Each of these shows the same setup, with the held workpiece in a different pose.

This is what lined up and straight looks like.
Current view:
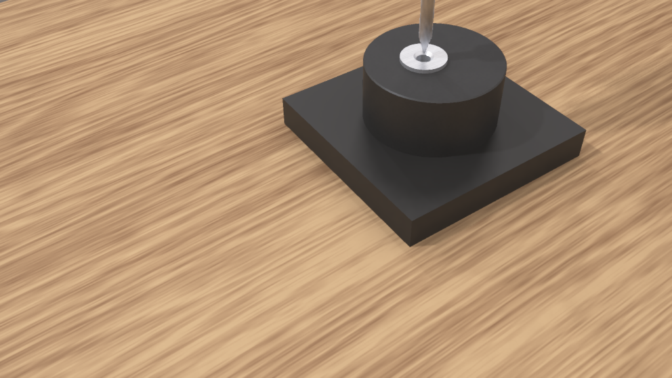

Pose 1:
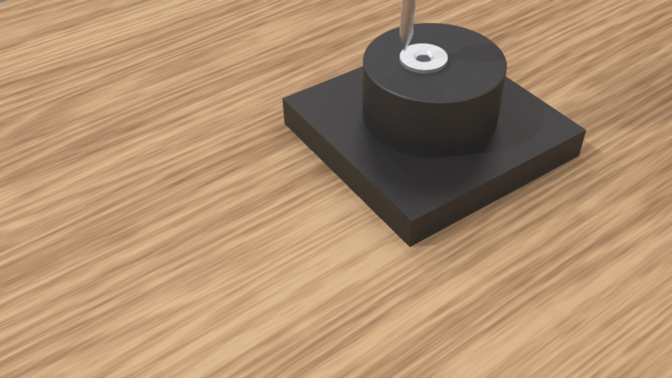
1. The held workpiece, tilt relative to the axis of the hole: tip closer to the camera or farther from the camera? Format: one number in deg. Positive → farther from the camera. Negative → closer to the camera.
-0.3
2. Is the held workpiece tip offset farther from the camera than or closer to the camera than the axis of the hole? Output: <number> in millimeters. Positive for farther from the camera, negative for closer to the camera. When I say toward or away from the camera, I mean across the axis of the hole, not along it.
-2.4
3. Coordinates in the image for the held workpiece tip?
(404, 50)
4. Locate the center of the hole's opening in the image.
(423, 56)
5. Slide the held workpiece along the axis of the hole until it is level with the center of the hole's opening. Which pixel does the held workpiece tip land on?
(404, 58)
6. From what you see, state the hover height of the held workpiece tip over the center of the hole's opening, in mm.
3.8
